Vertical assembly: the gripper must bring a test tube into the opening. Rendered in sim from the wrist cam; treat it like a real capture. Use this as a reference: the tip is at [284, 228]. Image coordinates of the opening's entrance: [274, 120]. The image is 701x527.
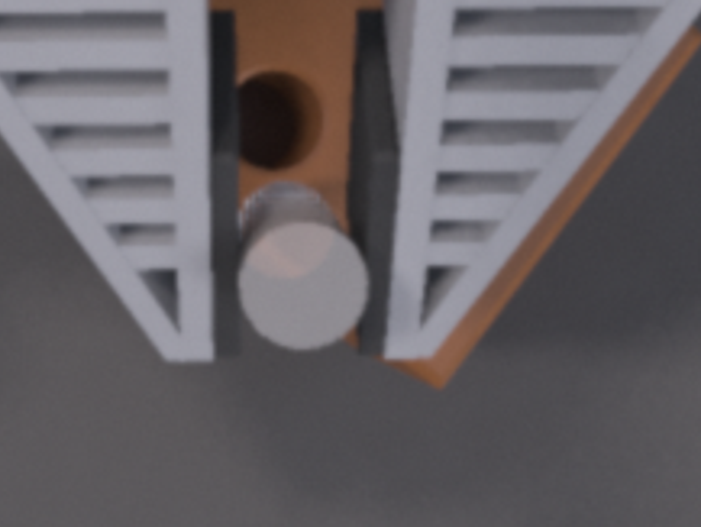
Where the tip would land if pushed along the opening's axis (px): [278, 227]
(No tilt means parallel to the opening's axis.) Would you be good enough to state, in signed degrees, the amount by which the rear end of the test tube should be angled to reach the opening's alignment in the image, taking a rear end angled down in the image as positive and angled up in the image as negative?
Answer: -5°
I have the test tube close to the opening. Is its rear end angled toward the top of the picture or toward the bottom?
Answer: Bottom
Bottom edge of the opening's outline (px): [274, 170]
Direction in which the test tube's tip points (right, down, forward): [-0.01, -0.11, 0.99]
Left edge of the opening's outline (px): [224, 120]
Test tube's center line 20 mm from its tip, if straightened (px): [320, 234]
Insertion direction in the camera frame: [-0.13, -0.03, 0.99]
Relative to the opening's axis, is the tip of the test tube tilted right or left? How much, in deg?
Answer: 7 deg right
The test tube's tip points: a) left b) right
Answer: b
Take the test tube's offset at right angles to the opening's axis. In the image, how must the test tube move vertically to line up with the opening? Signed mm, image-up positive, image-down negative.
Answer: +10.6 mm
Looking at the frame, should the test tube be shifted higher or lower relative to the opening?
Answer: Higher
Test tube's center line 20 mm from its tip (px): [293, 253]
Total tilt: 8 deg
